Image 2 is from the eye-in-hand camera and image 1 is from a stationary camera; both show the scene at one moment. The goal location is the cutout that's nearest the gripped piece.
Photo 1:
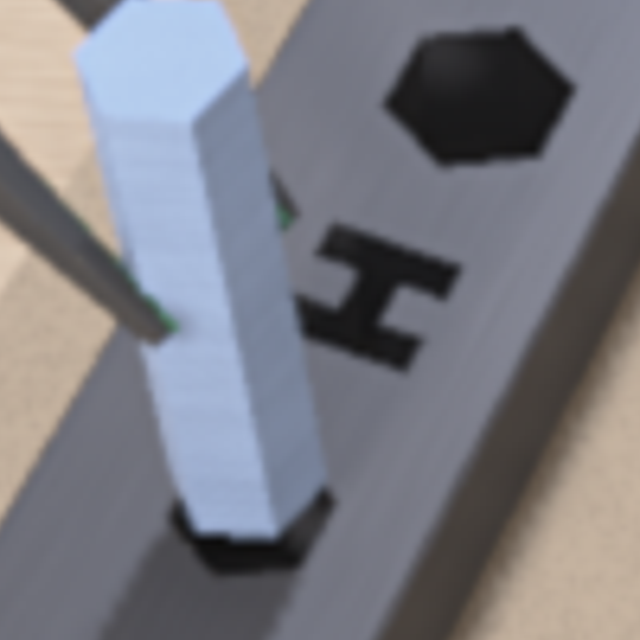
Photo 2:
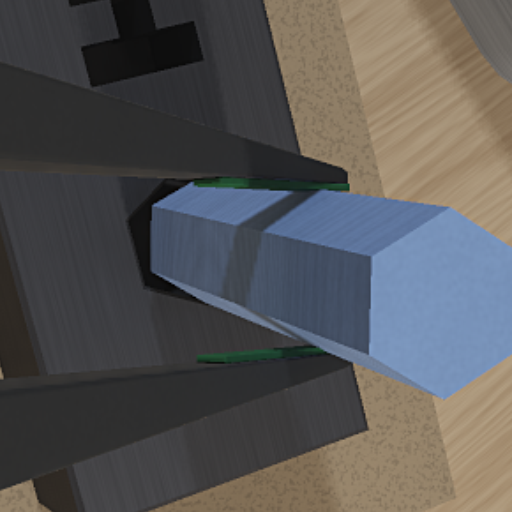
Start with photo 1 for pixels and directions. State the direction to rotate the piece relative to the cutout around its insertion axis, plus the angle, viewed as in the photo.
counterclockwise, 15°
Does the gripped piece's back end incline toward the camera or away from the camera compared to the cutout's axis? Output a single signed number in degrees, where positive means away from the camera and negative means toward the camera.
-1
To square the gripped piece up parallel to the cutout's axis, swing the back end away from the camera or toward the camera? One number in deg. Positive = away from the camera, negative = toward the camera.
1
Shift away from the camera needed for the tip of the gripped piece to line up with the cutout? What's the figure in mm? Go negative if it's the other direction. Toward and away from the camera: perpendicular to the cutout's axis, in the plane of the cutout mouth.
-0.3
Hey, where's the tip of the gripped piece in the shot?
(248, 475)
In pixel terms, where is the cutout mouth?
(251, 510)
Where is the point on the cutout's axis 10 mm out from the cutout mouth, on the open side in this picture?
(248, 464)
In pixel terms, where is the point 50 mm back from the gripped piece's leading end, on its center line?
(198, 238)
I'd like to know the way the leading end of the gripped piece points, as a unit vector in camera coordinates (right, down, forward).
[0.09, 0.62, 0.78]
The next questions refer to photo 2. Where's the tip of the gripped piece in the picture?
(205, 238)
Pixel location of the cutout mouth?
(190, 238)
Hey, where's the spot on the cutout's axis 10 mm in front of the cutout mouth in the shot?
(212, 239)
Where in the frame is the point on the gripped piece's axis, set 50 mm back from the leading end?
(324, 270)
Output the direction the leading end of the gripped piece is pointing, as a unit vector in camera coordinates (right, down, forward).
[-0.38, -0.09, 0.92]
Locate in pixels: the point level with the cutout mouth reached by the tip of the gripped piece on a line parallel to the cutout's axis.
(189, 237)
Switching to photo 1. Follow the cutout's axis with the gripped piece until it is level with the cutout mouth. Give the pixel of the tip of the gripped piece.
(250, 508)
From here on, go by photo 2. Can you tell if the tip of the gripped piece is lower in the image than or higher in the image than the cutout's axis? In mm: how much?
Higher, 0.2 mm
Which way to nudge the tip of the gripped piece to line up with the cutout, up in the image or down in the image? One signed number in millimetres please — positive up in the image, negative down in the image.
-0.2
